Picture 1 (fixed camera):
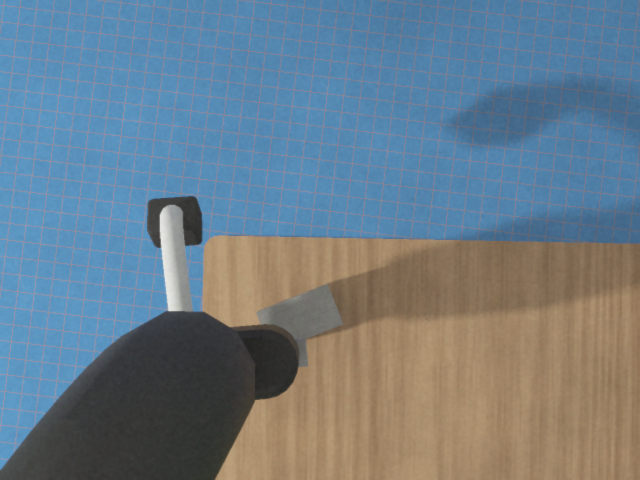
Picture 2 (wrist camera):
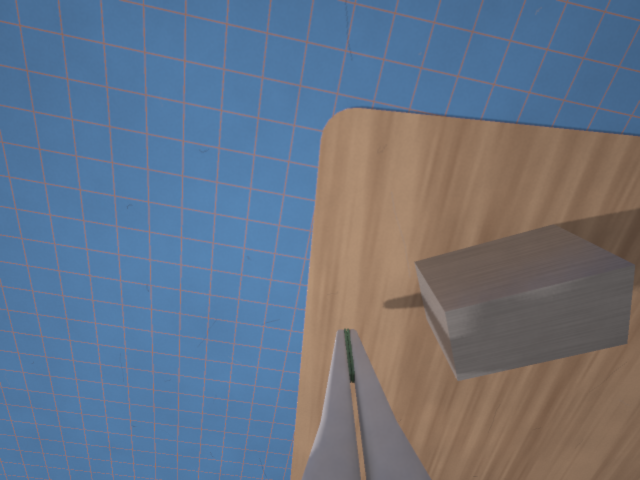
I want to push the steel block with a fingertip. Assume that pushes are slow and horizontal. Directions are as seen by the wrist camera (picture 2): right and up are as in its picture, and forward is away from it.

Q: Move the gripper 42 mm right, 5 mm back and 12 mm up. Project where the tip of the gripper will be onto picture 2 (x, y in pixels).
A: (454, 305)

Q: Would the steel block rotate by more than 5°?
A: No.
